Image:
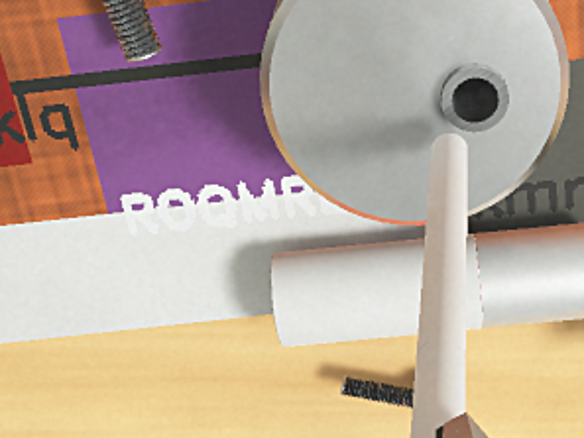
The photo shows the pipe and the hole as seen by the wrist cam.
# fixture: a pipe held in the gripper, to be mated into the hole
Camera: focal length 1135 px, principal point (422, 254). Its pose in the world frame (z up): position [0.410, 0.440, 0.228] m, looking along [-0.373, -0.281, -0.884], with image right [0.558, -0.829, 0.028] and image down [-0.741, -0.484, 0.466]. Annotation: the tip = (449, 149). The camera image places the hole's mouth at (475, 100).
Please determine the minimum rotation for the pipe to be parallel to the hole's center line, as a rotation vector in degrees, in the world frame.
[2, 4, 0]
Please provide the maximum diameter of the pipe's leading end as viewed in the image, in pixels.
36
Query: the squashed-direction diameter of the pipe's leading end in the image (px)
32
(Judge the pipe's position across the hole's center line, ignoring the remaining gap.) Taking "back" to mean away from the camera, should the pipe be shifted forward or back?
forward
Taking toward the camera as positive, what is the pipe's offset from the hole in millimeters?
-5.8 mm
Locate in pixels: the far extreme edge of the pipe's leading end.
(452, 165)
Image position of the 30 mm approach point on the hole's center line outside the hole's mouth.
(488, 167)
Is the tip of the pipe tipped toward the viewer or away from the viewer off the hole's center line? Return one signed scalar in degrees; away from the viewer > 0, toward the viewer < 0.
-1
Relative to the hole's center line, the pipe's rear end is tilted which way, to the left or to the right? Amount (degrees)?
4 degrees left
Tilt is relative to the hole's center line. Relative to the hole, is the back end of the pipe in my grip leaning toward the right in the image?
No
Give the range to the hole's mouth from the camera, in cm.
20.5 cm
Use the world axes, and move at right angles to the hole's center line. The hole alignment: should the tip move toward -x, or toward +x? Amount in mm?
8.3 mm +x
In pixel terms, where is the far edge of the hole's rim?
(478, 122)
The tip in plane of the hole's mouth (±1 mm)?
no
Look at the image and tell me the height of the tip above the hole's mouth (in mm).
6.5
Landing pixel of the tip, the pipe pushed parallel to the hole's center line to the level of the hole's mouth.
(447, 135)
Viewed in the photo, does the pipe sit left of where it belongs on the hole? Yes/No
Yes
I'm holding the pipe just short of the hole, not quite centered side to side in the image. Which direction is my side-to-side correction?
Rightward.
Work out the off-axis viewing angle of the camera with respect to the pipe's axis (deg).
24
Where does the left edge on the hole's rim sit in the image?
(451, 104)
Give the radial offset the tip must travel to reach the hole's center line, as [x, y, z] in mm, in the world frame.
[8.3, -0.3, 0.0]
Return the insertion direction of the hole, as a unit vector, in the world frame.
[0.00, 0.00, -1.00]
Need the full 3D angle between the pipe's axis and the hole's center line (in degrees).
4
